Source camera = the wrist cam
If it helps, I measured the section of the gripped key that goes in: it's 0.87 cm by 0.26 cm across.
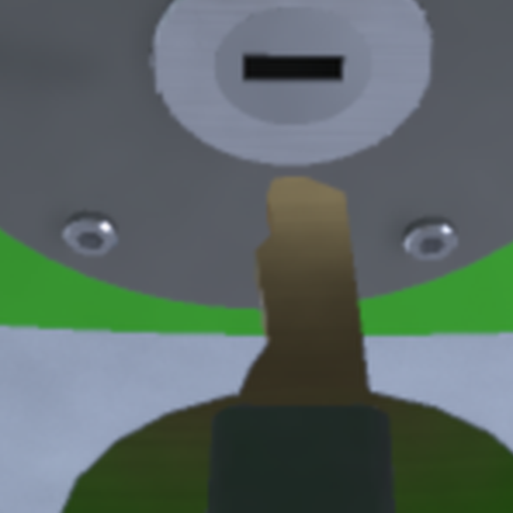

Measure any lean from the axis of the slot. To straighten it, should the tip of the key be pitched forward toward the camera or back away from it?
The tip should be pitched forward toward the camera.
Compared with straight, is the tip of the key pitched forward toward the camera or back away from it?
The tip is pitched back away from the camera.
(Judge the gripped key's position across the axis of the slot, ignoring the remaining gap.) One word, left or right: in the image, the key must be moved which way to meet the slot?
right
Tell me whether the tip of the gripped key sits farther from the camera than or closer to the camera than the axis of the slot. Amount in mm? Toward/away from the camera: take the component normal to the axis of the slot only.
0 mm
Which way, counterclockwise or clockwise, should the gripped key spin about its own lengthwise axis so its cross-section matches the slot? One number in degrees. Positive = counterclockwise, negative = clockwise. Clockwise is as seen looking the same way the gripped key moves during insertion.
-3
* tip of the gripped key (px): (290, 191)
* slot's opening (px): (293, 68)
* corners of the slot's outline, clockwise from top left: (243, 53), (344, 55), (342, 81), (242, 80)
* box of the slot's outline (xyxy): [242, 53, 344, 81]
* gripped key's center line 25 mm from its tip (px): (298, 361)
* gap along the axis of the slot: 16 mm
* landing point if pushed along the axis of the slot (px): (286, 65)
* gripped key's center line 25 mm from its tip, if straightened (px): (297, 443)
